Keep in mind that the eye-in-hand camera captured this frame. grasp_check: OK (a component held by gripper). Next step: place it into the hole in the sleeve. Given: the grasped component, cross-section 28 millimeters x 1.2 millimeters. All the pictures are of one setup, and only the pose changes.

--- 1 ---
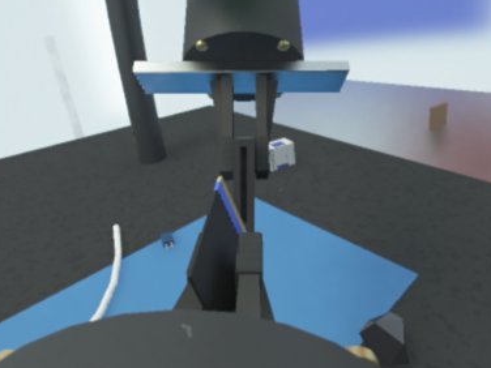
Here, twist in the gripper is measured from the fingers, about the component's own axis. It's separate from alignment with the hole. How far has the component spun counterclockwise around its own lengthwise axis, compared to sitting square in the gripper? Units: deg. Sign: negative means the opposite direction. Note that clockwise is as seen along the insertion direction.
22
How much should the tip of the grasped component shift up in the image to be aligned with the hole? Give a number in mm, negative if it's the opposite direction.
6
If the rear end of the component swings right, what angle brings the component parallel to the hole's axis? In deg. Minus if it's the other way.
1
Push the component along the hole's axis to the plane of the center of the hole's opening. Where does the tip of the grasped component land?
(239, 203)
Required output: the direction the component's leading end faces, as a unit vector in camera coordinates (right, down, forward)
[-0.02, -0.26, 0.97]

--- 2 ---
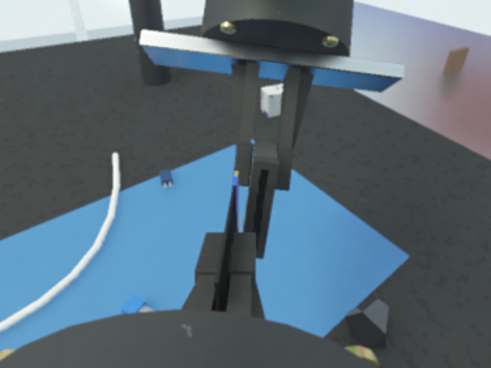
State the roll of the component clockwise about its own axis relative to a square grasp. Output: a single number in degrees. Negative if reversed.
0
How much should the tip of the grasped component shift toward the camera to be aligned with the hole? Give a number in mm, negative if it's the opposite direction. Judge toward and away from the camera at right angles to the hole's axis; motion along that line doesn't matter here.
0
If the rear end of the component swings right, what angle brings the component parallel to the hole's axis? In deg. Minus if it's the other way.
0
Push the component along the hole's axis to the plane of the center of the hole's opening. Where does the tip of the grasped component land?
(237, 209)
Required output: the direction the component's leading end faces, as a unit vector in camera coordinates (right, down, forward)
[-0.01, -0.32, 0.95]
